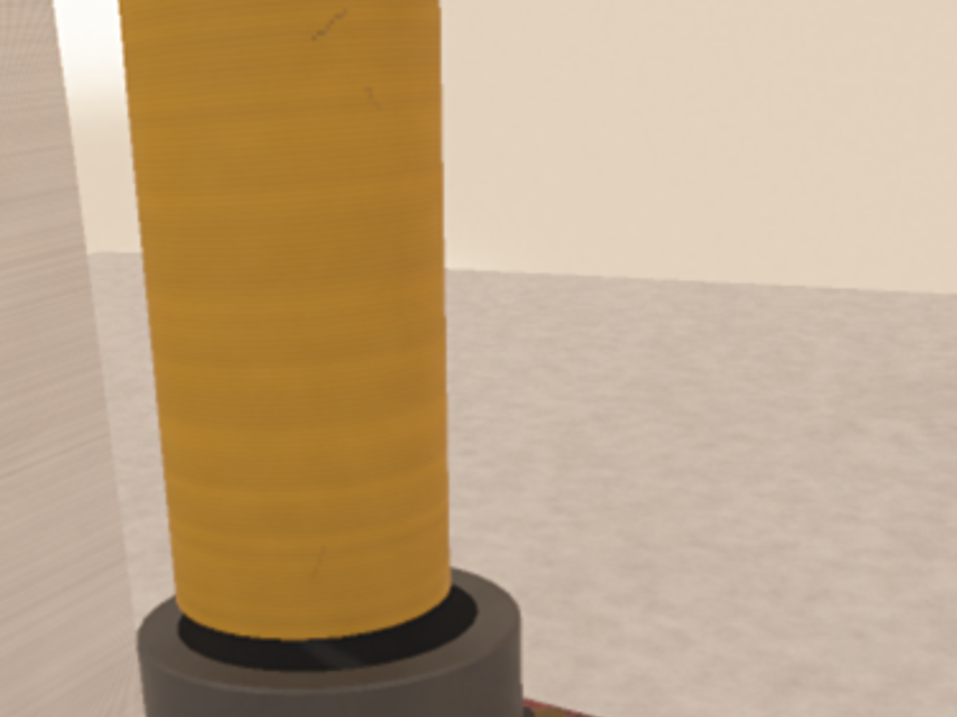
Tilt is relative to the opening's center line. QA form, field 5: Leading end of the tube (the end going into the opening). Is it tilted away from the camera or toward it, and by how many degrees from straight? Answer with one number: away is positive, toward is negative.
2°
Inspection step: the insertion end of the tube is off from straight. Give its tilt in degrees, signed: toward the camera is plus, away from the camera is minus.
-2°
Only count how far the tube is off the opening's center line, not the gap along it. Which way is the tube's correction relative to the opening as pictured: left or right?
Right
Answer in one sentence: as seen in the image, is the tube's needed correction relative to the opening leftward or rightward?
Its needed correction is rightward.
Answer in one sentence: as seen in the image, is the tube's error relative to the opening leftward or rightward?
Its error is leftward.
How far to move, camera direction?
2.4 mm toward the camera.
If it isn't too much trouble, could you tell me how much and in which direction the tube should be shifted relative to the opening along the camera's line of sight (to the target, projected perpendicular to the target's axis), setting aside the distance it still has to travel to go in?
2.4 mm toward the camera
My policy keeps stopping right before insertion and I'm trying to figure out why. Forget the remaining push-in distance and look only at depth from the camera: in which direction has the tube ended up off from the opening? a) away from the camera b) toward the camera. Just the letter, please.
a
